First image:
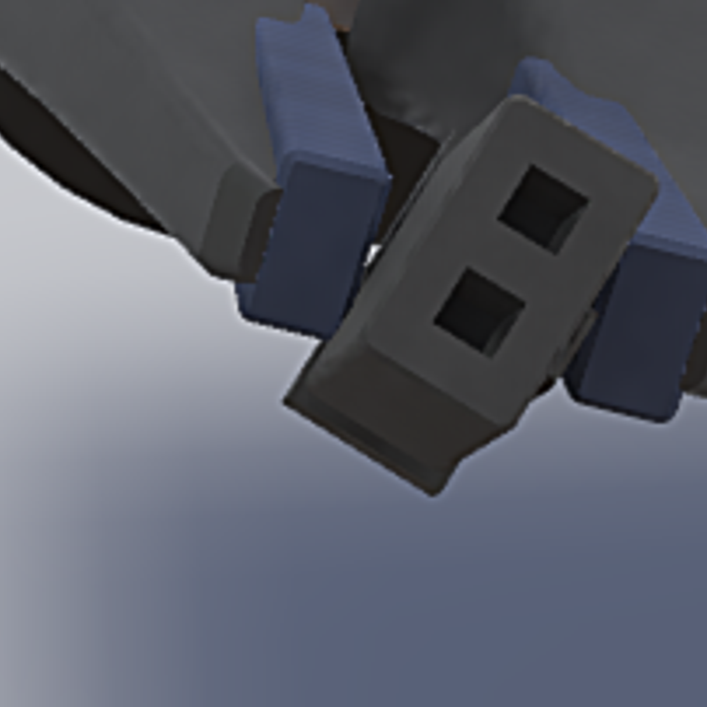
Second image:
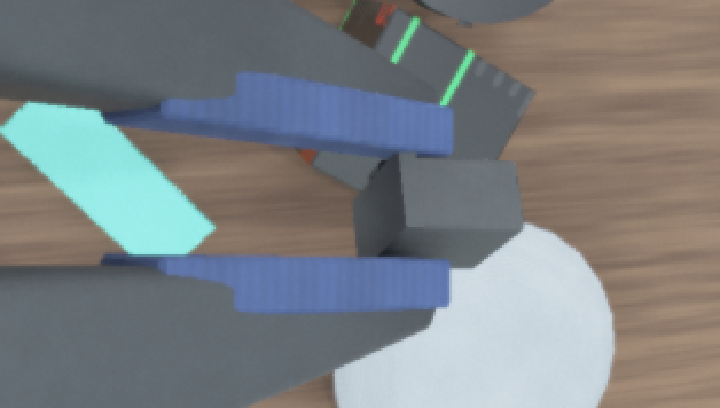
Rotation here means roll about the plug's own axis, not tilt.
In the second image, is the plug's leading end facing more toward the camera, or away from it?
Away
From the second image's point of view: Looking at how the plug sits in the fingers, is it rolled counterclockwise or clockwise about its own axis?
Counterclockwise
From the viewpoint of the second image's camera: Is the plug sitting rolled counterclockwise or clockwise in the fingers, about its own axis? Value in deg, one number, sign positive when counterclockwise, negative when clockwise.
19
